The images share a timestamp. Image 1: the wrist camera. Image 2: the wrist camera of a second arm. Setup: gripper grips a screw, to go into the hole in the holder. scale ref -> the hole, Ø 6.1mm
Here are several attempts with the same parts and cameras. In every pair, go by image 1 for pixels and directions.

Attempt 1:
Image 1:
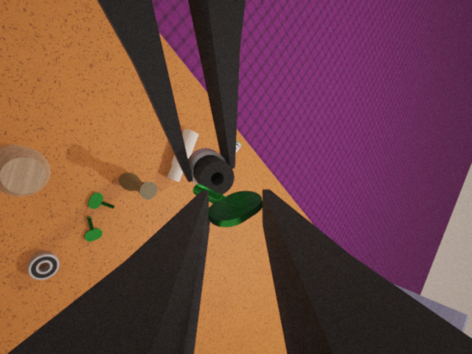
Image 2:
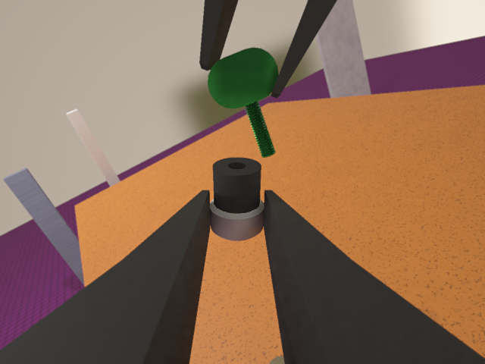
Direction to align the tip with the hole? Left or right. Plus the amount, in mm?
right, 10.0 mm
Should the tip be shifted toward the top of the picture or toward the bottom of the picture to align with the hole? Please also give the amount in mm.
up, 2.5 mm

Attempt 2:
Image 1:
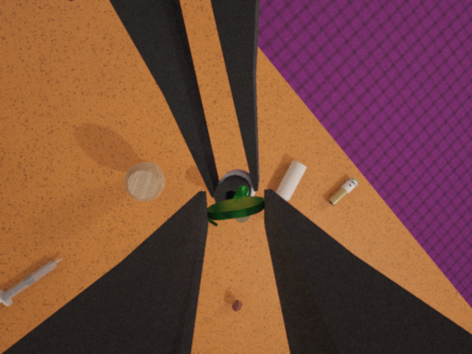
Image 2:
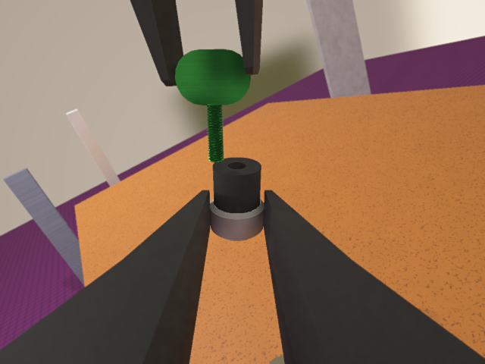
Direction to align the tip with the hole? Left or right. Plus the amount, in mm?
left, 5.8 mm
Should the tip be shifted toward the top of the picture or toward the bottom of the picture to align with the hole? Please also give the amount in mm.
down, 3.9 mm
